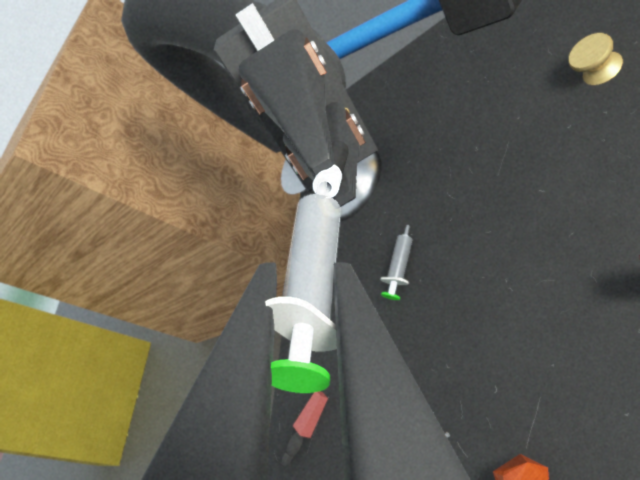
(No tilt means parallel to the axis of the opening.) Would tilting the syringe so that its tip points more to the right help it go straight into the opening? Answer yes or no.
yes
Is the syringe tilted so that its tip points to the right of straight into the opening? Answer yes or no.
no
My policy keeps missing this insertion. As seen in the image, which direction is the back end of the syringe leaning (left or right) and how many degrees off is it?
Right, 9 degrees
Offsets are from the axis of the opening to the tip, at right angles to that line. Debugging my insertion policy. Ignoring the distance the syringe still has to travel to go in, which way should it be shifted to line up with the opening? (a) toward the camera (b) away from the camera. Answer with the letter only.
b
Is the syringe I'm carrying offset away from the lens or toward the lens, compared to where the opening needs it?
It's offset toward the lens.
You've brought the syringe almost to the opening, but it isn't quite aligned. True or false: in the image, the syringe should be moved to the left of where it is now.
False
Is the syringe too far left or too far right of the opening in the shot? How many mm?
Left, 1.7 mm
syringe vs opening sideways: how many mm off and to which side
1.7 mm, left
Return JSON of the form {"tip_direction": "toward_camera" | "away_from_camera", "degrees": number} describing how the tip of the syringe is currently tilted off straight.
{"tip_direction": "toward_camera", "degrees": 21}
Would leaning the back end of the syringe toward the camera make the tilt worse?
No
